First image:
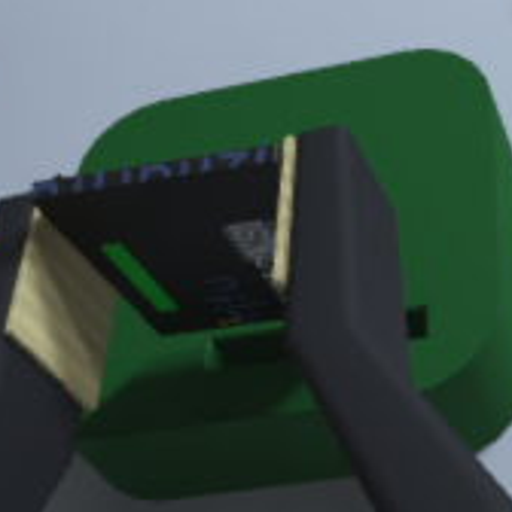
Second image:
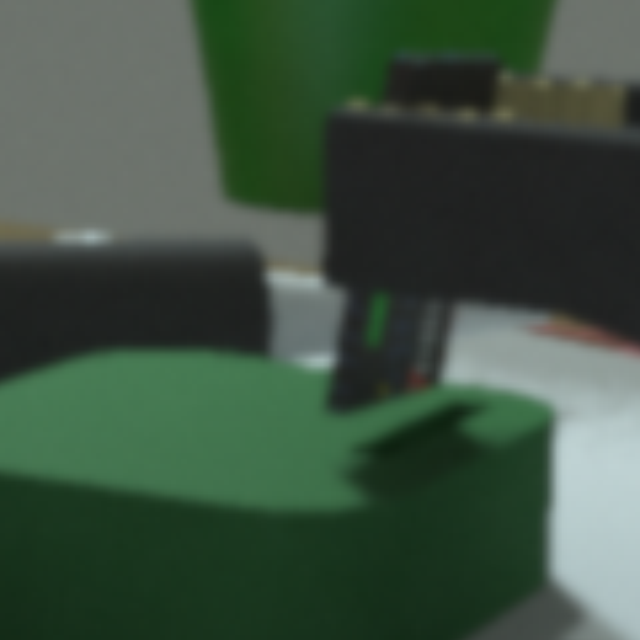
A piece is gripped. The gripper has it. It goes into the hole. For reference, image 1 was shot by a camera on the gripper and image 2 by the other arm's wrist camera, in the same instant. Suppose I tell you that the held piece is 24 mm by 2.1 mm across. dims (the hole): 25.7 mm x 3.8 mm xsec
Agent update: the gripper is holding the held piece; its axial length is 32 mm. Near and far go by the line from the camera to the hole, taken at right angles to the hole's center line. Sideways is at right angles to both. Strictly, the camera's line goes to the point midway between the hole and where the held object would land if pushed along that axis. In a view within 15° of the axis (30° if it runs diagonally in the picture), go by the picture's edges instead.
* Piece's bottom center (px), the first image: (262,315)
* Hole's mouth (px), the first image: (314,338)
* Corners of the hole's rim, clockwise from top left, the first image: (211,340), (424,307), (424,336), (207,368)
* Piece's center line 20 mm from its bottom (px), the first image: (198,232)
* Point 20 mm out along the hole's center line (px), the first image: (247,236)
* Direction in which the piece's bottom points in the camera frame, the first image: [0.22, 0.52, 0.82]
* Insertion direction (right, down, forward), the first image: [0.28, 0.62, 0.73]
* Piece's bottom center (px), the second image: (384,398)
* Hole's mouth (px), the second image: (422,427)
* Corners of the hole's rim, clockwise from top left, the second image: (349,450), (454,400), (490,405), (388,455)
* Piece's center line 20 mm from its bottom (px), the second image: (425,186)
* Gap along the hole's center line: 3 mm
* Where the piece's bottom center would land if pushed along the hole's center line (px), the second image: (383,434)
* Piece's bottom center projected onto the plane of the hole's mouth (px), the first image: (273,331)
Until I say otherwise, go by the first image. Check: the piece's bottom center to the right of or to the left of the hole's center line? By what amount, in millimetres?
3 mm left
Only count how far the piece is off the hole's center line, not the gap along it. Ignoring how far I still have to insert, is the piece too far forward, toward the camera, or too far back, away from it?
It's too far back.
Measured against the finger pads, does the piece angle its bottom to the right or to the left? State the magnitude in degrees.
5 deg left
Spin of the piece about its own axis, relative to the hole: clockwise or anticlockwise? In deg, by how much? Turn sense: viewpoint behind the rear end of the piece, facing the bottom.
1 deg anticlockwise
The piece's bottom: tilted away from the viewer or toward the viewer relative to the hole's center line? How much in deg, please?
9 deg away
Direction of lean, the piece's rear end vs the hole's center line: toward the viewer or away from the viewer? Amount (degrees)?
9 deg toward
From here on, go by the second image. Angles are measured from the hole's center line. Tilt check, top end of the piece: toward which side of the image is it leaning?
Right
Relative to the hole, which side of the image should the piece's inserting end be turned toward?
Right
